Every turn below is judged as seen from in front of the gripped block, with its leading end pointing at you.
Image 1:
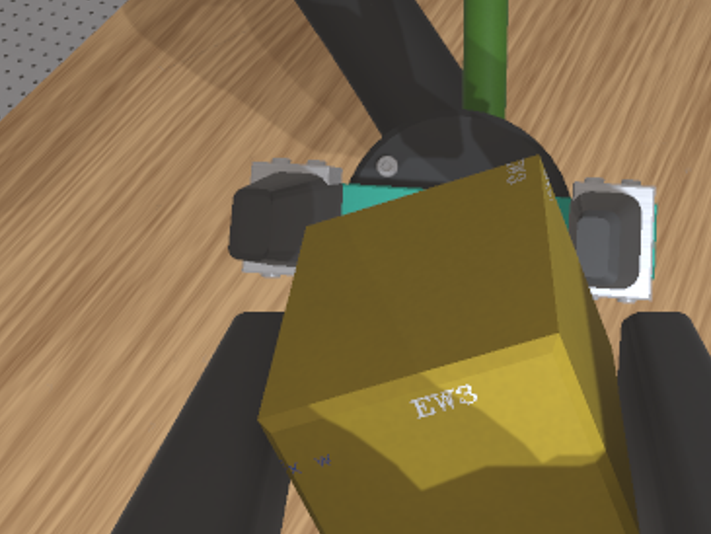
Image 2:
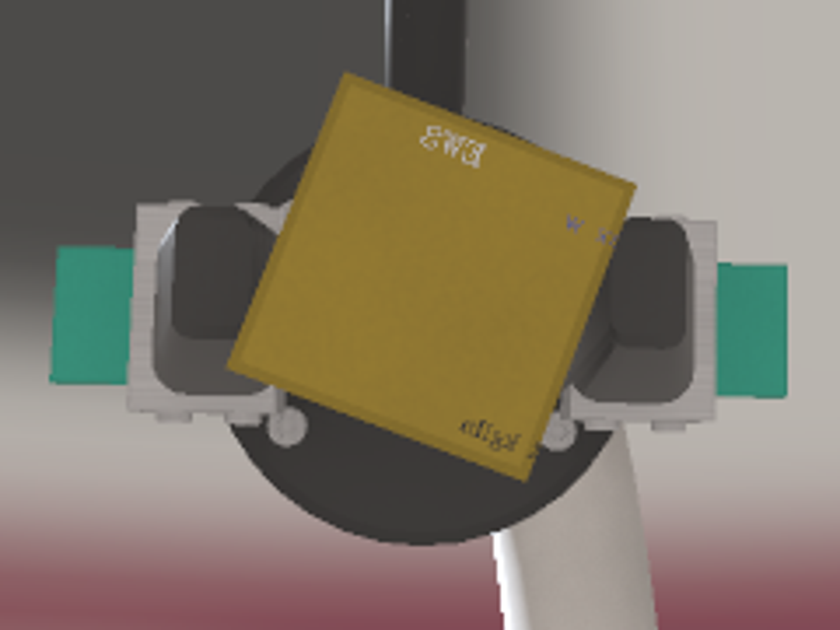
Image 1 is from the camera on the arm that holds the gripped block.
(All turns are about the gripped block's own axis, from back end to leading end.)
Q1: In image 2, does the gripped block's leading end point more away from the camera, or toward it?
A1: Toward
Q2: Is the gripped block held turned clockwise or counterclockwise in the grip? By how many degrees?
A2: Clockwise, 20 deg
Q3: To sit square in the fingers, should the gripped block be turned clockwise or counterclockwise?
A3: Counterclockwise
